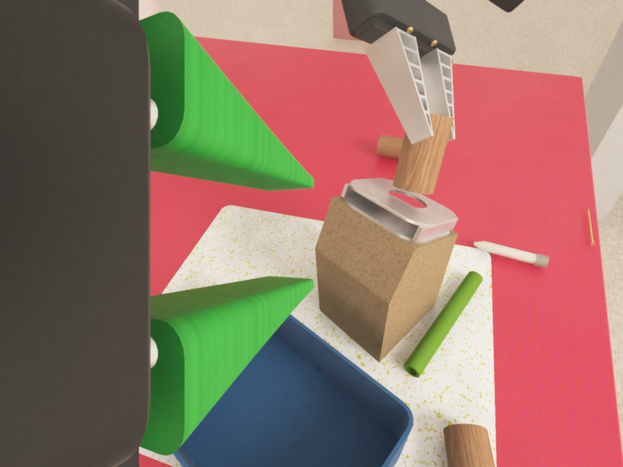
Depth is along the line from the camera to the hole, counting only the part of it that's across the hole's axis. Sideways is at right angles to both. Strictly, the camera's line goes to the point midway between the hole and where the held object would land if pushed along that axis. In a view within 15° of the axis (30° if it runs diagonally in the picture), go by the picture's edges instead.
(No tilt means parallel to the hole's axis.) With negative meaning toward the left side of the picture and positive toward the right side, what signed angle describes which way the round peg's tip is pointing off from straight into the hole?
+9°

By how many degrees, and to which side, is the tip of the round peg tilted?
9° to the right

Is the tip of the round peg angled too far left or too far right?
Too far right

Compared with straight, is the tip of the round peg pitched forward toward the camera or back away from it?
The tip is pitched forward toward the camera.

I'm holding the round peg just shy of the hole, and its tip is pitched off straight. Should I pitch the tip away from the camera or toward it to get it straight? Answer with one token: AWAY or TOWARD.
AWAY

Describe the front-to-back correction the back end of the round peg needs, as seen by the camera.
Leaning toward the camera
